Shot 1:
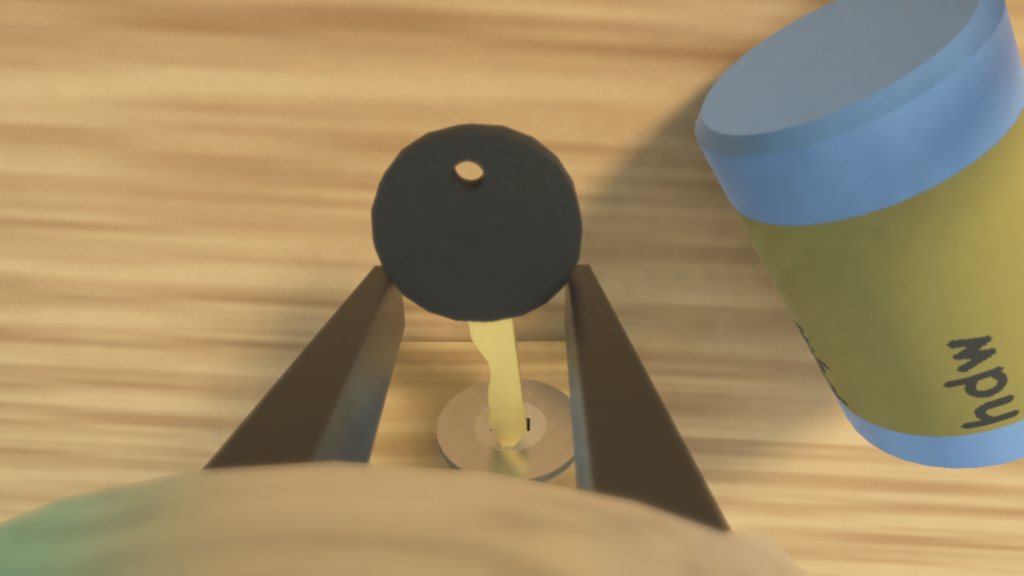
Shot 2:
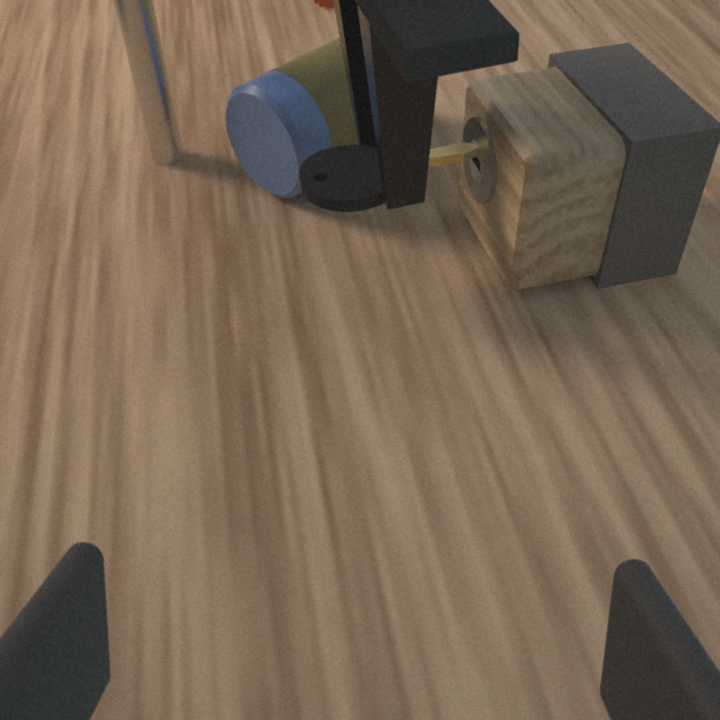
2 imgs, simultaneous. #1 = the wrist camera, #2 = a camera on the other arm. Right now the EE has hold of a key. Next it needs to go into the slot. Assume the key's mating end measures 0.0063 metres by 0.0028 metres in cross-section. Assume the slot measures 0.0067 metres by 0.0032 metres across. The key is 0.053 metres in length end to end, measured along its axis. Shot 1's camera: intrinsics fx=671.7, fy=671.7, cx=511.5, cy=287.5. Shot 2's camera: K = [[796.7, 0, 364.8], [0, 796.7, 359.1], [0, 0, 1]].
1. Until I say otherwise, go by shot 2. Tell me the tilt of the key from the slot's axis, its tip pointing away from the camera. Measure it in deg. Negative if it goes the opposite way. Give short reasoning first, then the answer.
If it were straight, the key would be seen about 71° from end-on
It's seen about 67° from end-on
Its back end leans 71 - 67 = 4° towards the camera, so its tip points away from the camera
So: 4
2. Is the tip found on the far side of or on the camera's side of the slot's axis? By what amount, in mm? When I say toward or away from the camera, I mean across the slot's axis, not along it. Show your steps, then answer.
Shot 2: tip at (476, 149), slot at (476, 161)
Shot 1: tip at (508, 440), slot at (510, 424)
Let g be the gap along the axis, d the offset away from shot 2's camera, and s the offset downward in shot 2
s ≈ -3.2 mm
In shot 2 it looks -0.5 mm out along the axis: 0.95 g + 0.33 d = -0.5
In shot 1 it looks -0.3 mm across the axis (right is positive): 0.86 d - 0.51 s = -0.3
Solving: g = 0.3 mm, d = -2.2 mm
So: Camera's side, 2.2 mm
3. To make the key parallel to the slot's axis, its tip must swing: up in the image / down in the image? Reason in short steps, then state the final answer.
Tip at (476, 149)
50 mm back along its center line: (311, 185)
If it were straight, that would be at (307, 177)
The difference has a component of 8.7 px down in the image
At about 3.69 px/mm, that's 8.7 / 3.69 = 2.4 mm
Its back end leans asin(2.4 / 50) = 3° that way, so its tip points up in the image
So: Down
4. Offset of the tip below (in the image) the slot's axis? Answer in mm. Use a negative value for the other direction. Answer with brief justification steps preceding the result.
Tip at (476, 149), slot at (476, 161)
Gap along the axis ≈ 0.2 mm
Pushed straight in, it lands at (477, 149)
Its miss has a component of 11.3 px up in the image
Scale that way ≈ 3.52 px/mm
Offset = 11.3 / 3.52 = 3.2 mm
So: -3.2
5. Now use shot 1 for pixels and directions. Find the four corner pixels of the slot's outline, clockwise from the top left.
(491, 418), (530, 418), (530, 431), (490, 431)
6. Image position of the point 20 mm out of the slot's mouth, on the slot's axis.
(507, 328)
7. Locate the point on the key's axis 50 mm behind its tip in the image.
(466, 150)
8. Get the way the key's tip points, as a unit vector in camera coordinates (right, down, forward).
[0.11, 0.85, 0.52]
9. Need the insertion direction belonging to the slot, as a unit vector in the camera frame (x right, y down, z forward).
[0.02, 0.85, 0.52]
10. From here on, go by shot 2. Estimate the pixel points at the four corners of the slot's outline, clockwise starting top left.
(472, 150), (480, 162), (479, 172), (472, 160)
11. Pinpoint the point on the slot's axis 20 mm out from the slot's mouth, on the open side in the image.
(411, 171)
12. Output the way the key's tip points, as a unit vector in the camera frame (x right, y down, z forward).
[0.94, -0.25, 0.21]
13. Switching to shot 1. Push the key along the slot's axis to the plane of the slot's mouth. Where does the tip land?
(508, 441)
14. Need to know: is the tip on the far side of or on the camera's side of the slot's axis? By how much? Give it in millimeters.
Camera's side, 3.9 mm
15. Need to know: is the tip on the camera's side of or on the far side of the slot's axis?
Camera's side
